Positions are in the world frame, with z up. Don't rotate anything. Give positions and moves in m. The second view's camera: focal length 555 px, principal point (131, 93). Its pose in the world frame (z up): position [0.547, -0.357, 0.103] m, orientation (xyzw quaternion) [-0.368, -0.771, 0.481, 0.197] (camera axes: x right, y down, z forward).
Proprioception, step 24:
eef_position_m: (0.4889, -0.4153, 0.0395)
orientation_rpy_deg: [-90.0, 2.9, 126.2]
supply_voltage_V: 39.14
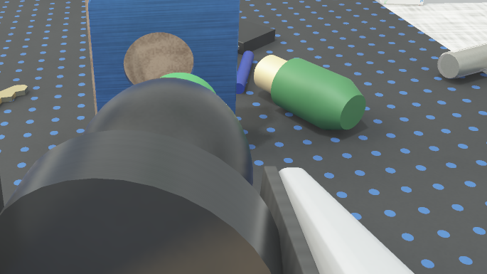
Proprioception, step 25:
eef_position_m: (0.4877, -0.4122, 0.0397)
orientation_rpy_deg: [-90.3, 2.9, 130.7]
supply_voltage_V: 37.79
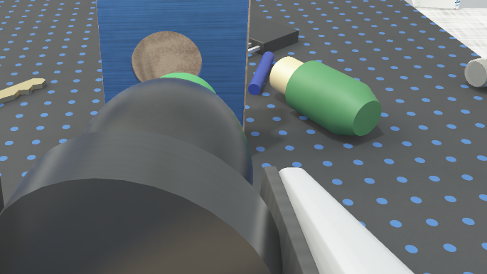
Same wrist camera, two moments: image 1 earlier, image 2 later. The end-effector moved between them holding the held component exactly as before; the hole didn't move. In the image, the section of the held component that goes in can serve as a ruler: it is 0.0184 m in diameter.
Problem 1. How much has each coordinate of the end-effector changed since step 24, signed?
(-0.0012, 0.0031, 0.0002)
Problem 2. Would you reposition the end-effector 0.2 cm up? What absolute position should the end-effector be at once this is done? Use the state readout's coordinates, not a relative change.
(0.4877, -0.4122, 0.0417)
